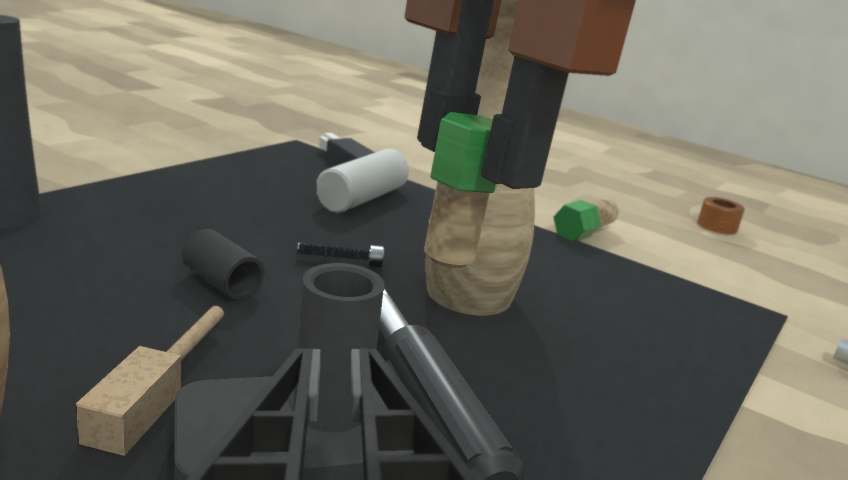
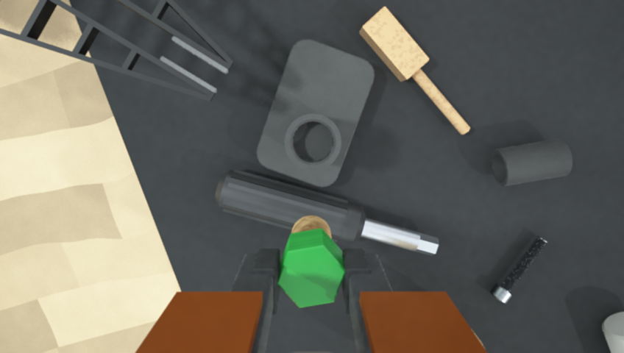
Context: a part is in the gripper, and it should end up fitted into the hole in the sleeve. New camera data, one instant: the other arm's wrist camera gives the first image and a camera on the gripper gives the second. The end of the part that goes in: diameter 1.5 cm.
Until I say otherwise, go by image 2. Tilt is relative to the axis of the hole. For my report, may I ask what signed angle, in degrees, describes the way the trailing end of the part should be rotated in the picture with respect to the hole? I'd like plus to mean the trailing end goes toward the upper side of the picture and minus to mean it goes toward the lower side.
+3°
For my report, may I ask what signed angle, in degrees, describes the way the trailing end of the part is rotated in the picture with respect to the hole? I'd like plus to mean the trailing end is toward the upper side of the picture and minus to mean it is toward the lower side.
-3°
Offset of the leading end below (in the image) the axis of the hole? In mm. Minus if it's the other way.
35
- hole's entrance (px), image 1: (343, 281)
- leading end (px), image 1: (448, 259)
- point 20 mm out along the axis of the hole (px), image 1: (351, 210)
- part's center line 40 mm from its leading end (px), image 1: (476, 125)
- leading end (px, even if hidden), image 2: (311, 232)
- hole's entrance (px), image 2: (312, 142)
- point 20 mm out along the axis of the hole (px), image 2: (313, 145)
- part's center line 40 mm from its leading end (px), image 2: (311, 275)
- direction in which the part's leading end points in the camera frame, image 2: [0.00, -0.18, 0.98]
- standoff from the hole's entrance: 0 mm
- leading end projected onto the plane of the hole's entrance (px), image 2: (311, 232)
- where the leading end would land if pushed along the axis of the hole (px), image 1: (448, 261)
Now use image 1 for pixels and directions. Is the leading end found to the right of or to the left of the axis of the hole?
right
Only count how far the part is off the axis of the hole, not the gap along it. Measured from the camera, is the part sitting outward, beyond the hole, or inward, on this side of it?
Outward
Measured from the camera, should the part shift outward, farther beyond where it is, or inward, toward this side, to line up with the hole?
Inward
